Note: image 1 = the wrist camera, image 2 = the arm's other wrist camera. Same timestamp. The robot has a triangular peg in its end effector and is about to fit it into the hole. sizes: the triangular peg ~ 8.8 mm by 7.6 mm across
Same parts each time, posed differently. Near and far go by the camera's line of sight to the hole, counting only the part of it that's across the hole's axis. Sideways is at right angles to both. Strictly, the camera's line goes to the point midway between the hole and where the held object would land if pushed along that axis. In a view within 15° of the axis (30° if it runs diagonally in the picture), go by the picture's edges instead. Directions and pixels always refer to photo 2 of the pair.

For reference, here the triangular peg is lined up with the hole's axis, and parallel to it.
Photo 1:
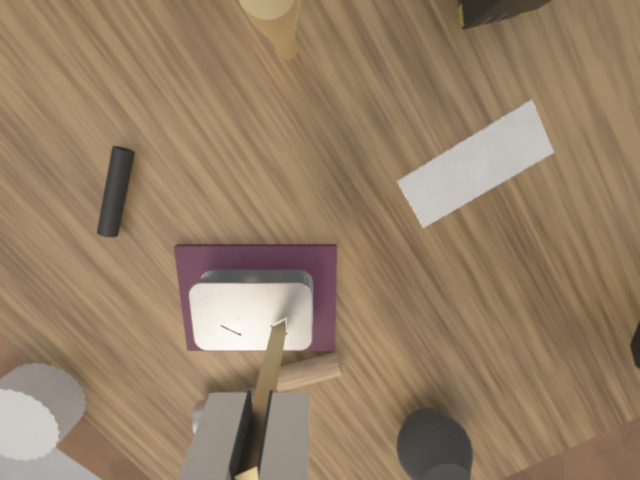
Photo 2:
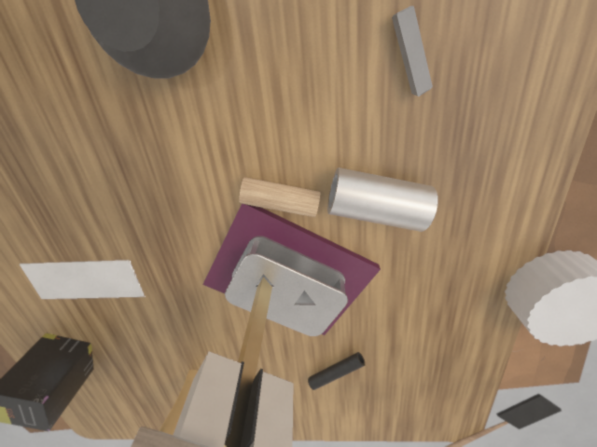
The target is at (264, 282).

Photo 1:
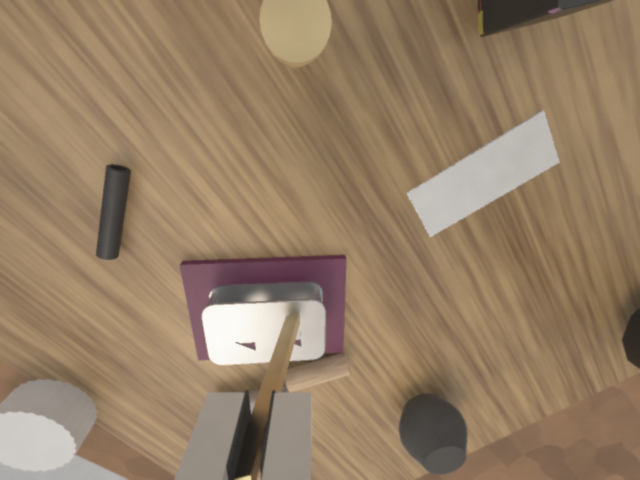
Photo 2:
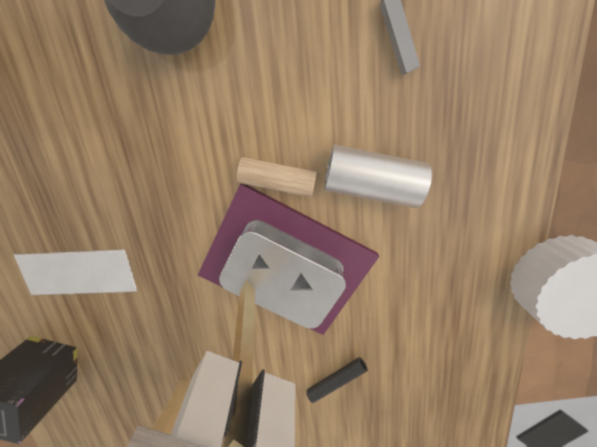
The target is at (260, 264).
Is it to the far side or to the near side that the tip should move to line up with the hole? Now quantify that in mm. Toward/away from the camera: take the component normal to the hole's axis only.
near side, 16 mm
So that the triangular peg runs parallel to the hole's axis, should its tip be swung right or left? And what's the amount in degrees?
right, 11 degrees
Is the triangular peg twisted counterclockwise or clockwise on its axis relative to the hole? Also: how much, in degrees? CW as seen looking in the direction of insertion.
0 degrees
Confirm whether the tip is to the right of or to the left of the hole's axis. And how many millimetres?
left, 2 mm
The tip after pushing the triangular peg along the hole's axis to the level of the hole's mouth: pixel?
(247, 285)
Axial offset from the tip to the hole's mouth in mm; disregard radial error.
1 mm

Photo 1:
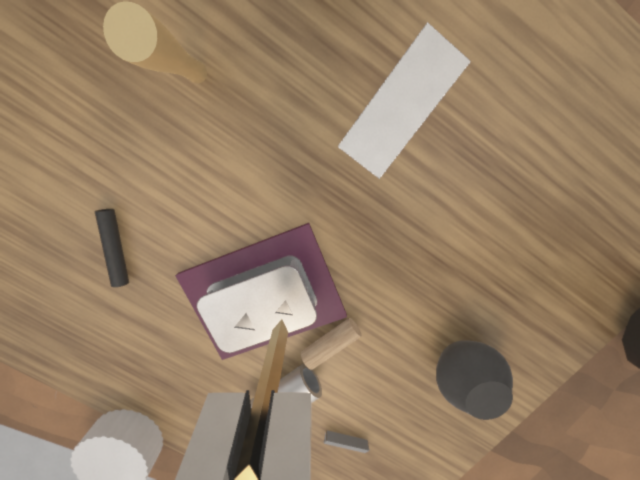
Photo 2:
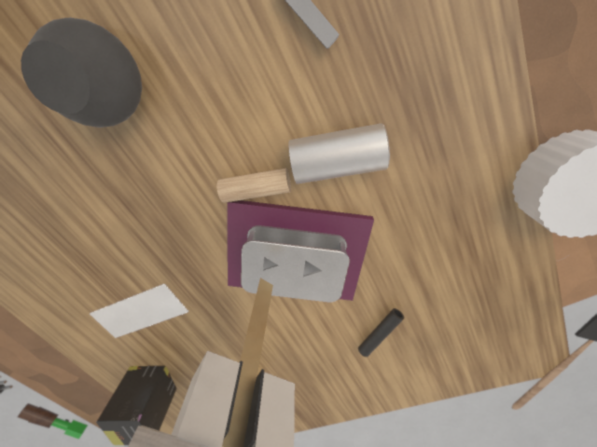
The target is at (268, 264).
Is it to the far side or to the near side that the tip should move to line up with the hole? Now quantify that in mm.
0 mm
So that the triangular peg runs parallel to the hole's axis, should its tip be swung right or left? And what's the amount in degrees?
0 degrees
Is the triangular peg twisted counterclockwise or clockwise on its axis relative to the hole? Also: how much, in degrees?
0 degrees
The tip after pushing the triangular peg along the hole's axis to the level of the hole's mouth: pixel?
(268, 264)
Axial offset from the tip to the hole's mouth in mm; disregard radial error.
19 mm
